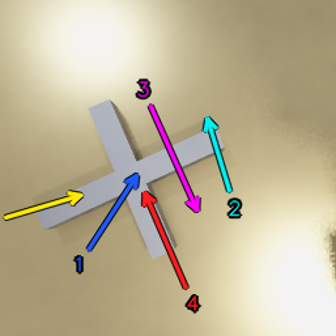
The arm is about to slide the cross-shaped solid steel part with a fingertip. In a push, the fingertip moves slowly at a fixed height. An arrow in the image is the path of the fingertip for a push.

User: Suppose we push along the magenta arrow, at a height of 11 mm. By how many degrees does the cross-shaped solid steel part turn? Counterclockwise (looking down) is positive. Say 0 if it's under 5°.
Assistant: -42
